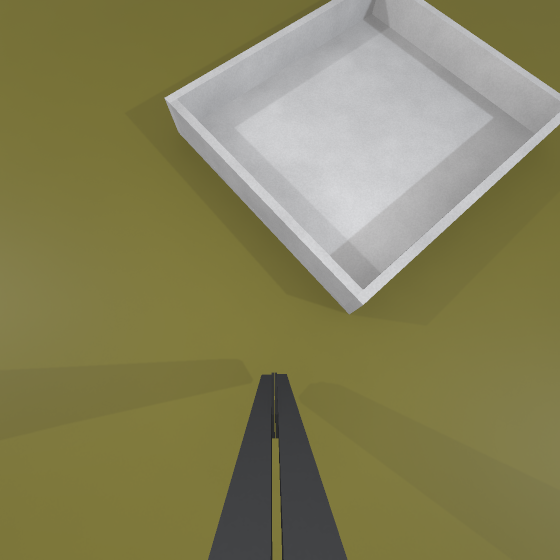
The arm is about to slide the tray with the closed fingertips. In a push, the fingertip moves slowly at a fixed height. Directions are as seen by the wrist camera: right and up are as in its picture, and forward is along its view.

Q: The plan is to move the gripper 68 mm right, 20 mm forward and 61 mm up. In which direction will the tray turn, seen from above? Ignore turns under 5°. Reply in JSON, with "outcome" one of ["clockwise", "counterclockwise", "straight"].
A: {"outcome": "counterclockwise"}

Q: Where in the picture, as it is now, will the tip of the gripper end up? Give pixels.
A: (432, 225)

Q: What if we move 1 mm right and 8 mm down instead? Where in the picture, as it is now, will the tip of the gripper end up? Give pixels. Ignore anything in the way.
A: (276, 405)
